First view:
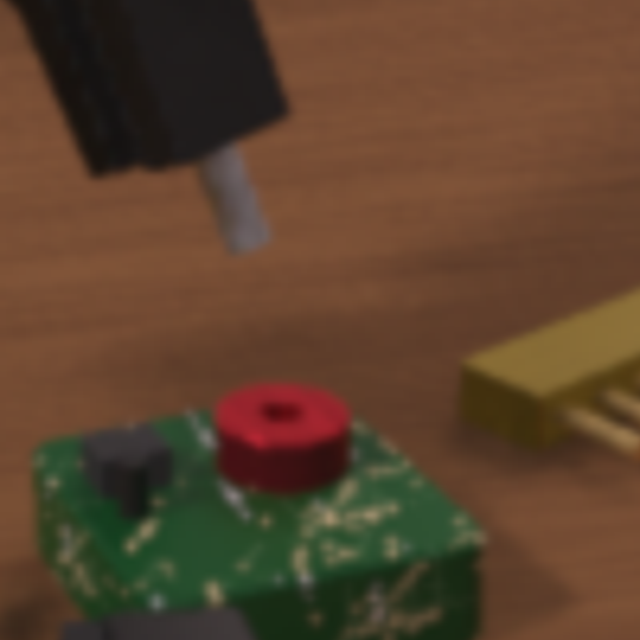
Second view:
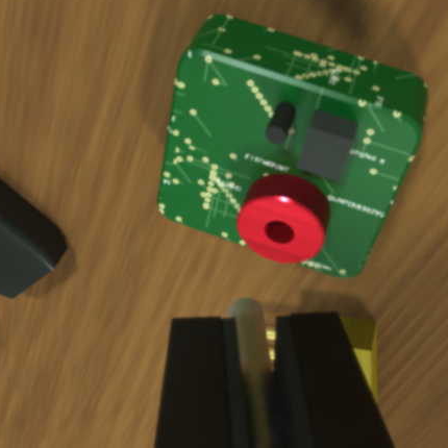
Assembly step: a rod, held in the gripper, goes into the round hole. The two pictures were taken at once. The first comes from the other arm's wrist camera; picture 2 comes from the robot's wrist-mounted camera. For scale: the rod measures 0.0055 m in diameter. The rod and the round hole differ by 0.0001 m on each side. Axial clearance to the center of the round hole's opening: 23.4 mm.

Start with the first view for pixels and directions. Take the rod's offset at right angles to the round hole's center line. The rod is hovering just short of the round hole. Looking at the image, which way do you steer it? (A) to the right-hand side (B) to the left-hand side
A
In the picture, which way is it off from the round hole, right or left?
left
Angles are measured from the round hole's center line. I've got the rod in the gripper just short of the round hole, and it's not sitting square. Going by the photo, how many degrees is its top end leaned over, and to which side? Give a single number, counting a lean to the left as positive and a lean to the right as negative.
20°
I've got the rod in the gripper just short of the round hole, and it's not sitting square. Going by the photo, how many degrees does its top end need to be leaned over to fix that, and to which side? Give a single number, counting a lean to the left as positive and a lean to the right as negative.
-20°
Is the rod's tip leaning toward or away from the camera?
It's leaning toward the camera.
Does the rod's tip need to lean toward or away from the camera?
It needs to lean away from the camera.
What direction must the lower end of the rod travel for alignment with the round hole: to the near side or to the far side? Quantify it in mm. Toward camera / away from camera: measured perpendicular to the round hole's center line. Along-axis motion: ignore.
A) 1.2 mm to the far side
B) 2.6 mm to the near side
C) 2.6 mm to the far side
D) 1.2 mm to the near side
C
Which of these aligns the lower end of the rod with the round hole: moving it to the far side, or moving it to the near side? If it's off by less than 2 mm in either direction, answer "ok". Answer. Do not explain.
far side
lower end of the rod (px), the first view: (249, 246)
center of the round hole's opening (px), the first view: (281, 412)
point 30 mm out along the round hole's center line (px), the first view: (280, 186)
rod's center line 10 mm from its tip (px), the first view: (219, 169)
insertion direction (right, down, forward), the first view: [0.08, 0.93, 0.35]
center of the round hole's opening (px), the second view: (279, 232)
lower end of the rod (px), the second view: (245, 311)
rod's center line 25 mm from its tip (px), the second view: (261, 438)
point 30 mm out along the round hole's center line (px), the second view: (234, 362)
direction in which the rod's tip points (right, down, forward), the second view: [-0.07, -0.49, 0.87]
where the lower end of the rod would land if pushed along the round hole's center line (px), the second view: (280, 214)
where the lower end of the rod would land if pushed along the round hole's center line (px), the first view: (251, 421)
